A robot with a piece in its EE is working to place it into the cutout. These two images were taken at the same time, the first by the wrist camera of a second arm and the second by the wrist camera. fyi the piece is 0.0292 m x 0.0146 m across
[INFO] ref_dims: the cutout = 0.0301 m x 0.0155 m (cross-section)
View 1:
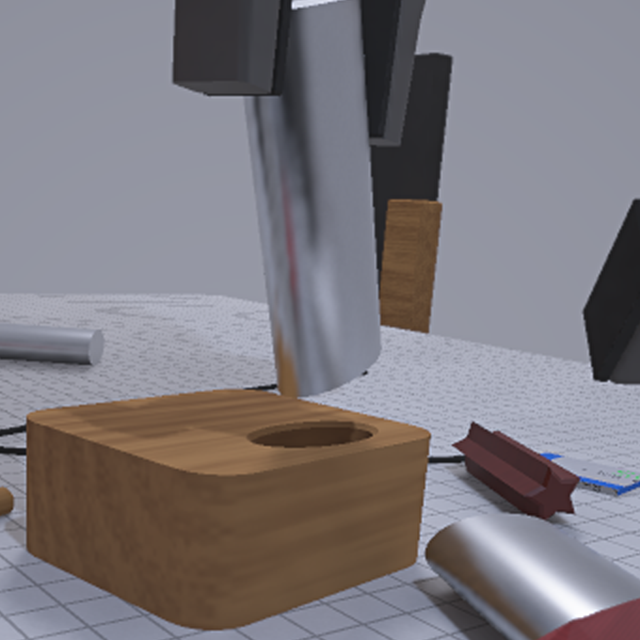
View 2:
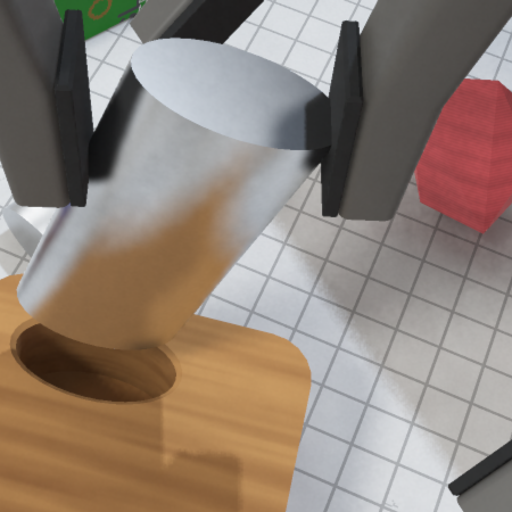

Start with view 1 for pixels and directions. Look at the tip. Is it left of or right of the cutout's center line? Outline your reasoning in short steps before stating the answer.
Tip at (331, 365), cutout at (314, 433)
Gap along the axis ≈ 13.2 mm
Pushed straight in, it lands at (325, 436)
Its miss has a component of 11.0 px right
Scale that way ≈ 5.35 px/mm
Offset = 11.0 / 5.35 = 2.1 mm
=> right

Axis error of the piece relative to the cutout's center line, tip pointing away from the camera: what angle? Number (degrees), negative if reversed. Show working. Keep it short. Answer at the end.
If it were straight, the piece would be seen about 82° from end-on
It's seen about 68° from end-on
Its top leans 82 - 68 = 14° towards the camera, so its tip points away from the camera
=> 14

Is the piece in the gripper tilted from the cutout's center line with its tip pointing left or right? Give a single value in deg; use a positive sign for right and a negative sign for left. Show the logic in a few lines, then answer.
Tip at (331, 365)
50 mm back along its center line: (305, 71)
If it were straight, that would be at (355, 71)
The difference has a component of 48.8 px left
At about 6.12 px/mm, that's 48.8 / 6.12 = 8.0 mm
Its top leans asin(8.0 / 50) = 9° that way, so its tip points right
=> 9

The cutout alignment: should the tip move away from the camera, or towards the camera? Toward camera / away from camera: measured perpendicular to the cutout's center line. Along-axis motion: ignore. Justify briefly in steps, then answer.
View 1: tip at (331, 365), cutout at (314, 433)
View 2: tip at (99, 308), cutout at (96, 357)
Let g be the gap along the axis, d the offset away from view 1's camera, and s the offset to the right in view 1
s ≈ 2.1 mm
In view 1 it looks 12.5 mm out along the axis: 0.98 g + 0.21 d = 12.5
In view 2 it looks 0.5 mm across the axis (right is positive): -0.91 d - 0.42 s = 0.5
Solving: g = 13.1 mm, d = -1.5 mm
=> away

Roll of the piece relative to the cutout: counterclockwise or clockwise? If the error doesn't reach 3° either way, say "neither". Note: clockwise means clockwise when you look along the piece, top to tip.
counterclockwise
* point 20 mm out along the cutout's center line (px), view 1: (323, 326)
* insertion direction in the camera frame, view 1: [-0.06, 0.96, 0.27]
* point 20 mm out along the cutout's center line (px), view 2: (97, 300)
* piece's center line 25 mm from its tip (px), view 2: (148, 234)
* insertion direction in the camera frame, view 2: [-0.09, 0.49, 0.87]
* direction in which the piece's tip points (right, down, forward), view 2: [-0.37, 0.42, 0.83]
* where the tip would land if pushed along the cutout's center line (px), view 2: (99, 345)
